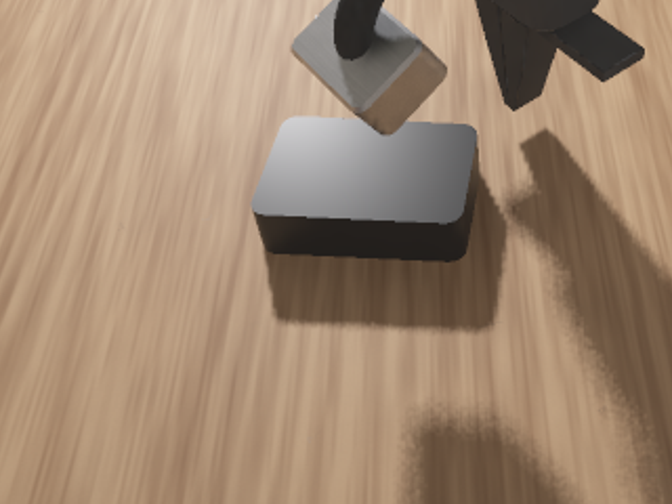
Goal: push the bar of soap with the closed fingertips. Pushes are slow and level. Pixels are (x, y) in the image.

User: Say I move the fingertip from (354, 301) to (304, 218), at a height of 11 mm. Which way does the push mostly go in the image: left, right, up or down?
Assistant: up

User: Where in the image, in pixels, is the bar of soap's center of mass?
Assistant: (372, 186)

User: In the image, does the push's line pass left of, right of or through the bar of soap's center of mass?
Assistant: Left of it

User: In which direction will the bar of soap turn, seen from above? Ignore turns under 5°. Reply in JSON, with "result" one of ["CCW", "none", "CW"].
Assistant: {"result": "CW"}
